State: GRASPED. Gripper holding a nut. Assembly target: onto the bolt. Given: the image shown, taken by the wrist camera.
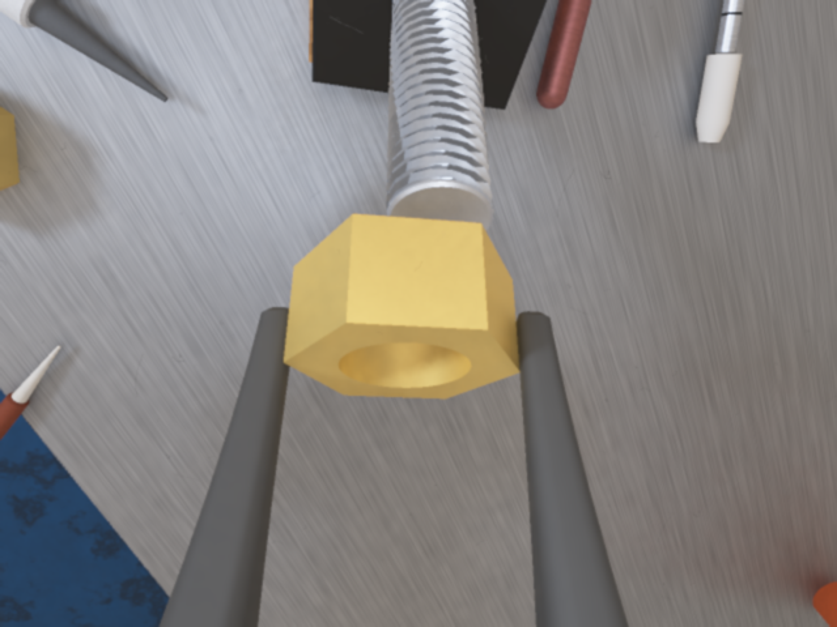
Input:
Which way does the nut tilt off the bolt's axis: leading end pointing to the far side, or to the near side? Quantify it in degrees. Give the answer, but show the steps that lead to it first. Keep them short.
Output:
If it were straight, the nut would be seen about 56° from end-on
It's seen about 61° from end-on
Its back end leans 61 - 56 = 5° to the far side, so its leading end points to the near side
So: Near side, 5°

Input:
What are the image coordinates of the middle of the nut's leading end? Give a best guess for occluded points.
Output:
x=405, y=272

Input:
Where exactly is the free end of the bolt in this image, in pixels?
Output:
x=439, y=221

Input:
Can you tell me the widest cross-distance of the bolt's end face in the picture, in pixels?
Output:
100 px

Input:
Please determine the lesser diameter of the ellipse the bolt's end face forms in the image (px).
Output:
64 px

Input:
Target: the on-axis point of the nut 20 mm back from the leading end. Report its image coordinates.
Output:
x=404, y=365

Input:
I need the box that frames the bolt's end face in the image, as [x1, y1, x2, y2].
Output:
[389, 186, 490, 251]

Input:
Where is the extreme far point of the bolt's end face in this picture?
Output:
x=439, y=251

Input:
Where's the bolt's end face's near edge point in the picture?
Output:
x=440, y=186

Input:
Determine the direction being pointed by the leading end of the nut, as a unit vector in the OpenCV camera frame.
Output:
[0.00, -0.90, 0.43]

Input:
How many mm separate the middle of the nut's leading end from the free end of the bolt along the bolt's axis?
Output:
14.0 mm

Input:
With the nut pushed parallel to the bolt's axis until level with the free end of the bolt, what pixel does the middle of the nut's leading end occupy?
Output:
x=406, y=218
